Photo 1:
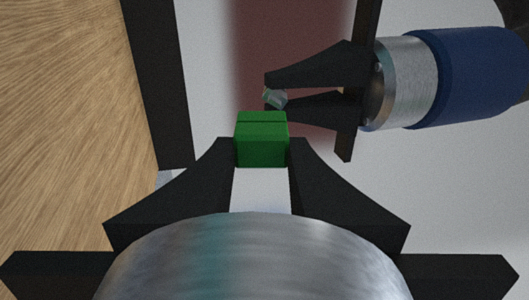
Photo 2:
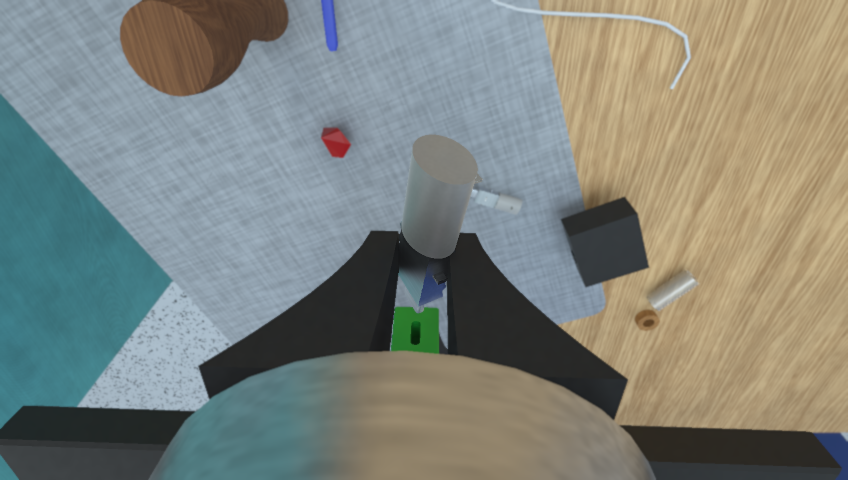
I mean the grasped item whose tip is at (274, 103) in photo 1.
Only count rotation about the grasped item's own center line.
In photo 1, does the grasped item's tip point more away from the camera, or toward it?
Toward
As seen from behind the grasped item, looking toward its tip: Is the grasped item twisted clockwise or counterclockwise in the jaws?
Counterclockwise
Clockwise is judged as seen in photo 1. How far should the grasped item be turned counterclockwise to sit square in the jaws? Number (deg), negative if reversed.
31
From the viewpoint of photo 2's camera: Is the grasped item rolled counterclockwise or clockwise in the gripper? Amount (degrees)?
Counterclockwise, 31°
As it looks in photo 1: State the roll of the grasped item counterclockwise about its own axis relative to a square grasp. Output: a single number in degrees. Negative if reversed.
-31
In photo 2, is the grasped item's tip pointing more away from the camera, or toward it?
Away
